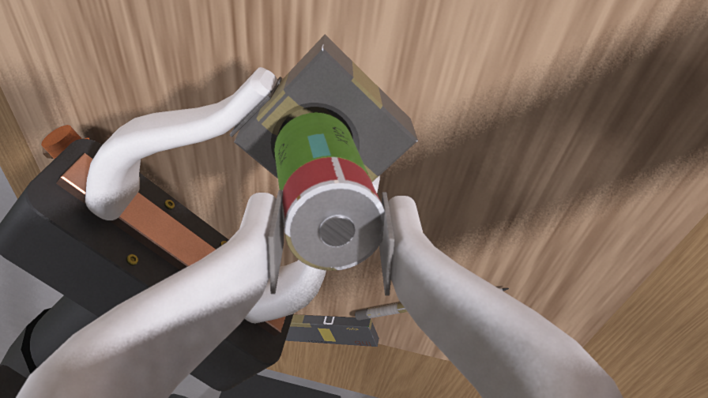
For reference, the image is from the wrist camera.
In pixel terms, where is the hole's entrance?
(315, 145)
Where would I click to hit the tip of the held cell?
(314, 149)
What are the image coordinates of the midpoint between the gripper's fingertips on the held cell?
(332, 217)
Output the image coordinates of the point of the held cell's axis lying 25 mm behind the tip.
(323, 184)
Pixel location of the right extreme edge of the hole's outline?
(353, 149)
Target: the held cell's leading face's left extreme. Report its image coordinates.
(274, 147)
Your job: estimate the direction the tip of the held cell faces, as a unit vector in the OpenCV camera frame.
[-0.18, -0.48, 0.86]
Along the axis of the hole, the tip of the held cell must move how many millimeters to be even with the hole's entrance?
8.9 mm
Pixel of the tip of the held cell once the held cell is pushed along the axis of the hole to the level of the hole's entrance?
(315, 139)
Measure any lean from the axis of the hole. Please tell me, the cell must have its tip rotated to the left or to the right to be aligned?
To the right.
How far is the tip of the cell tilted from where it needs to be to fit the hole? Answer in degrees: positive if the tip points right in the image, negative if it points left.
-9°
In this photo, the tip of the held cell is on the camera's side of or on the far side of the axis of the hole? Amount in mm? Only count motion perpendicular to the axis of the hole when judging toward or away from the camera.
2.1 mm to the camera's side
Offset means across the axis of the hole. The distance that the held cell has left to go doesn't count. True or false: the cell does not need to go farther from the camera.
False
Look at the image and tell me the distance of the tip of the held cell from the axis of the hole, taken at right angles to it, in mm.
2.1
